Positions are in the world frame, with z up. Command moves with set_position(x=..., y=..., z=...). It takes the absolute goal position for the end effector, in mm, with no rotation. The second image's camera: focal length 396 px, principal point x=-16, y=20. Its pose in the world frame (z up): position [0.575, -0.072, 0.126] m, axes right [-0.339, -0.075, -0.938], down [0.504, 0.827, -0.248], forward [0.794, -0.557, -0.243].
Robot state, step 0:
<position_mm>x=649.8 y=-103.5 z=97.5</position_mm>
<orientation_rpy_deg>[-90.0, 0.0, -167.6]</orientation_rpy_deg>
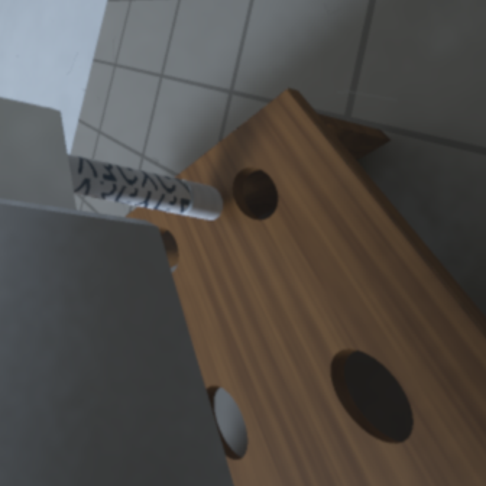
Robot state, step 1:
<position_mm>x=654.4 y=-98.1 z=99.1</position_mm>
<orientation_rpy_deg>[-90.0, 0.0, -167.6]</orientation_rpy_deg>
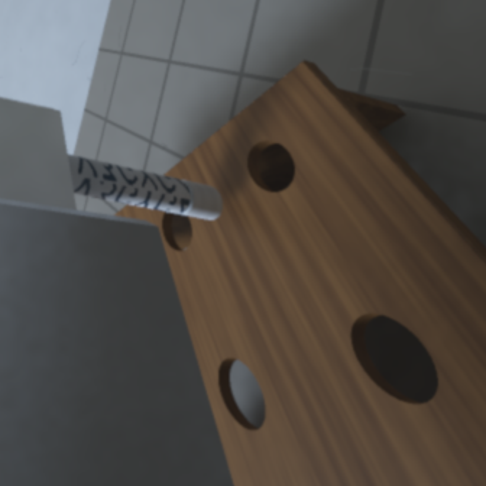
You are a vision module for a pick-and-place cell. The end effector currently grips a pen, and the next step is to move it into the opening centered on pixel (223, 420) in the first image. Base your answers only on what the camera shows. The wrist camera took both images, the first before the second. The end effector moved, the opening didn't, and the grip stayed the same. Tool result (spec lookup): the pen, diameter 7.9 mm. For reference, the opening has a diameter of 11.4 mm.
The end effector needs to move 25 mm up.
set_position(x=654.4, y=-98.1, z=124.1)
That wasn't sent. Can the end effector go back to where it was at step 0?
set_position(x=649.8, y=-103.5, z=97.5)
